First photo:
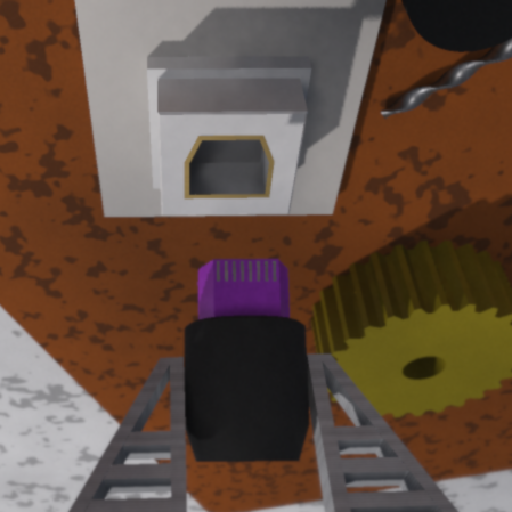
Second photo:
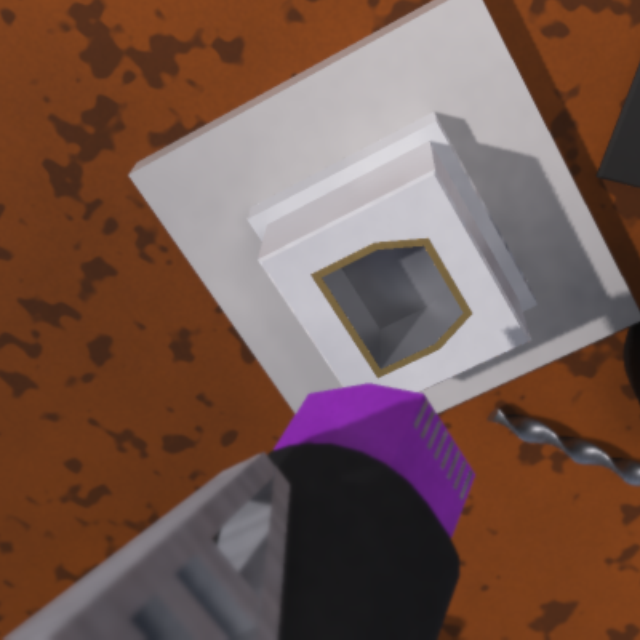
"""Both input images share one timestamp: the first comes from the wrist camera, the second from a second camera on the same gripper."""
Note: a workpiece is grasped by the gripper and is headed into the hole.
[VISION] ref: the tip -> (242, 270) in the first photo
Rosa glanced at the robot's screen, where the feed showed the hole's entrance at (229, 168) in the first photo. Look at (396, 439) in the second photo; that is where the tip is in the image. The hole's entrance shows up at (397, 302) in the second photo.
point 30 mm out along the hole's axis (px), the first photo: (239, 280)
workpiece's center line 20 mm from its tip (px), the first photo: (245, 381)
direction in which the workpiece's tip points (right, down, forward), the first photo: [-0.01, -0.98, 0.20]
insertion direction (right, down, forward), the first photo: [-0.03, -0.80, 0.60]
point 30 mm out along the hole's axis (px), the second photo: (405, 451)
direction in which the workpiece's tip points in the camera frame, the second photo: [0.38, -0.51, 0.77]
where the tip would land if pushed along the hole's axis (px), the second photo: (391, 312)
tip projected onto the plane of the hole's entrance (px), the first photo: (233, 173)
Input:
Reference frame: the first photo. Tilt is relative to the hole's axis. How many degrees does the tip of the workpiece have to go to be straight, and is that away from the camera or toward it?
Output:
25°, away from the camera
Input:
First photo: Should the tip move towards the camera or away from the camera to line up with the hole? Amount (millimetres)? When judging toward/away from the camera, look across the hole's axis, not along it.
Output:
1.5 mm towards
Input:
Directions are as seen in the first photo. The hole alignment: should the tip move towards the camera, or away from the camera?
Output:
towards
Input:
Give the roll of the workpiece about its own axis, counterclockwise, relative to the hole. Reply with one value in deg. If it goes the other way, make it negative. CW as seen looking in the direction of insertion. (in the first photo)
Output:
1
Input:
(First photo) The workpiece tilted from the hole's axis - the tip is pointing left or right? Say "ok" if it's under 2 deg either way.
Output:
right
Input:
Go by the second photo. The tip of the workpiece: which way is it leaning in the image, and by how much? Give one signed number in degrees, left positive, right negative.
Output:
-23°
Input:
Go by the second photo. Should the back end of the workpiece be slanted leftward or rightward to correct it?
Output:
It should be slanted rightward.
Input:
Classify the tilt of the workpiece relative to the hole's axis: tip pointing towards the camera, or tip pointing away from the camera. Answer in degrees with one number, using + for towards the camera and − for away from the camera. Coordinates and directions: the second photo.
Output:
11
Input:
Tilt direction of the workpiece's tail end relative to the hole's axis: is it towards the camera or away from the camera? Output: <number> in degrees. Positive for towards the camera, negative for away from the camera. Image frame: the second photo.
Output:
-11
